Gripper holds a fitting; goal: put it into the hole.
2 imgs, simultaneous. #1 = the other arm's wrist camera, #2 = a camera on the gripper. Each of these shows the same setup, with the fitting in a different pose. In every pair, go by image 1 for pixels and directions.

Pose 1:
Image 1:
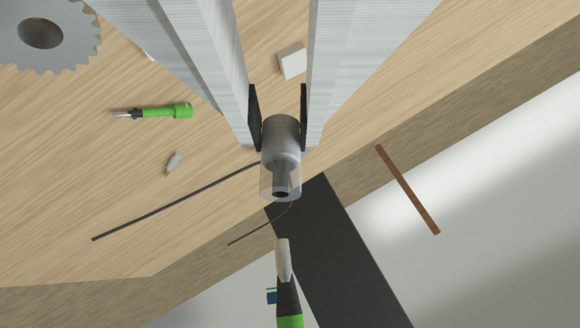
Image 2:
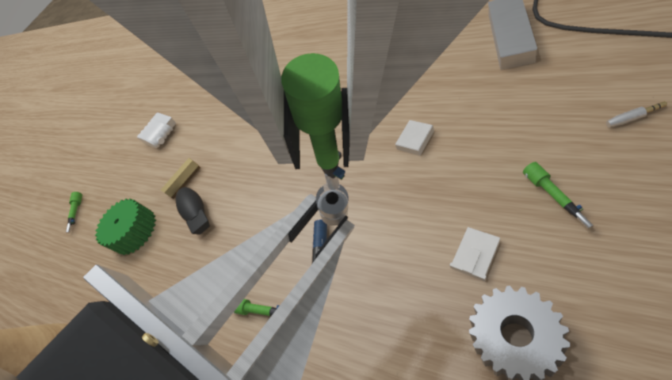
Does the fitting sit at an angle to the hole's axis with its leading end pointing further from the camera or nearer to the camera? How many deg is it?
nearer, 3°
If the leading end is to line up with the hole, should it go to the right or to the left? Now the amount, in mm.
left, 0.3 mm
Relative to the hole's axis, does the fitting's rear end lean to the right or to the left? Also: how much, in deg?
right, 7°
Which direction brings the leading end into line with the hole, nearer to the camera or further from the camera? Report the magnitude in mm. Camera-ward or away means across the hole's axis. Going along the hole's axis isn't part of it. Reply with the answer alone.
nearer, 1.5 mm
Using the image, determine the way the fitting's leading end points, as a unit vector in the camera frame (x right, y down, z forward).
[-0.12, -0.91, 0.39]

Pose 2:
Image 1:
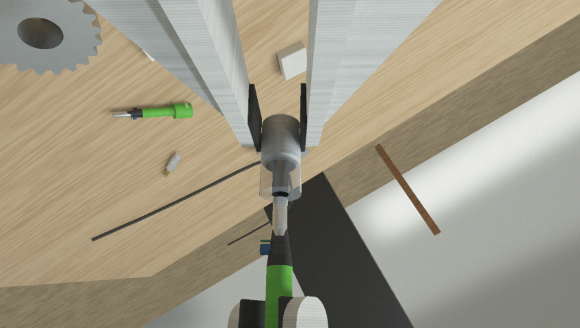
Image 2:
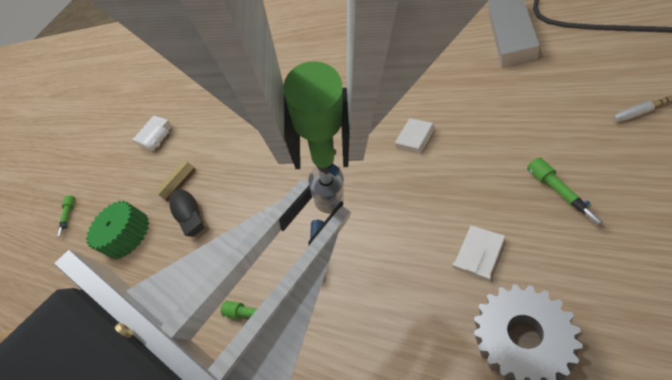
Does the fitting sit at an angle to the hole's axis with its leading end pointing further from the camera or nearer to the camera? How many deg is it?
0°
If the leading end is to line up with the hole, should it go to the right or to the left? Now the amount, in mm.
0.0 mm
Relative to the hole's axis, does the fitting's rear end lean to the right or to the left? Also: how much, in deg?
0°
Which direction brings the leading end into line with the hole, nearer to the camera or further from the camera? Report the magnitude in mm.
0.0 mm
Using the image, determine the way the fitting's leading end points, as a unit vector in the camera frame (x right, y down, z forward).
[0.00, -0.89, 0.45]
